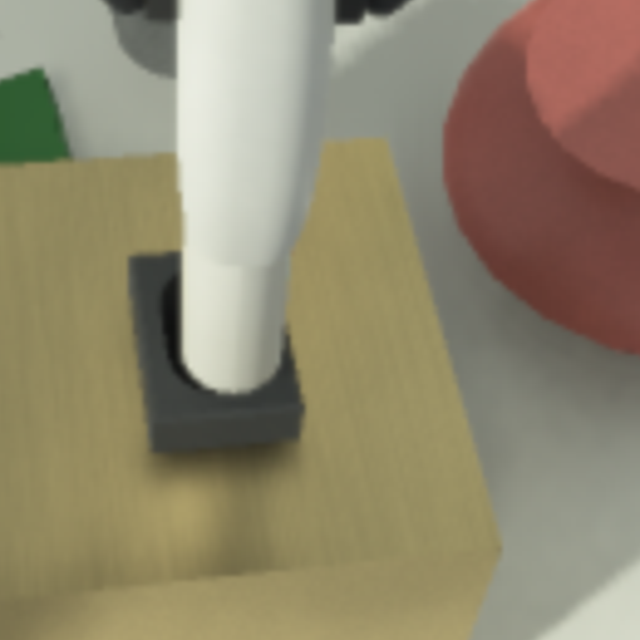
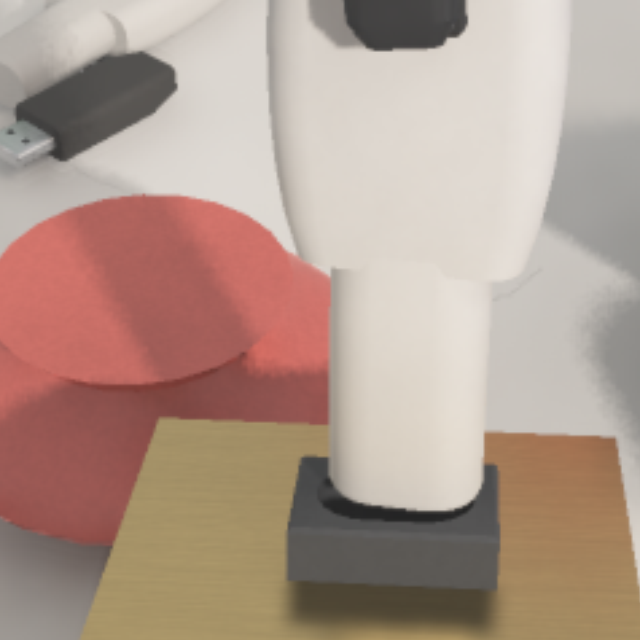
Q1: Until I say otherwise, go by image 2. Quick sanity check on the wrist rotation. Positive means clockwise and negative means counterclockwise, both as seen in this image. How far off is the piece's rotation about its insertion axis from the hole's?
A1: 8°
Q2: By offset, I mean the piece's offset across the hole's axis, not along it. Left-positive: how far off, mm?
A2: -0.7 mm
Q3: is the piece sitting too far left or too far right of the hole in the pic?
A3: too far right
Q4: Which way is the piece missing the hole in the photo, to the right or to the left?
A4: It's missing it to the right.
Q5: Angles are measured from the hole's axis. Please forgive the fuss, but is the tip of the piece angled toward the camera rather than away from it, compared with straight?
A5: No
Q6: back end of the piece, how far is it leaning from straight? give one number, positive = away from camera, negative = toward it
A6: -2°
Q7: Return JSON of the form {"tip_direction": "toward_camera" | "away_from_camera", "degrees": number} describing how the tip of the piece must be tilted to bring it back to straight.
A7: {"tip_direction": "toward_camera", "degrees": 2}
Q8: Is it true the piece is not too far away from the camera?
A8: No
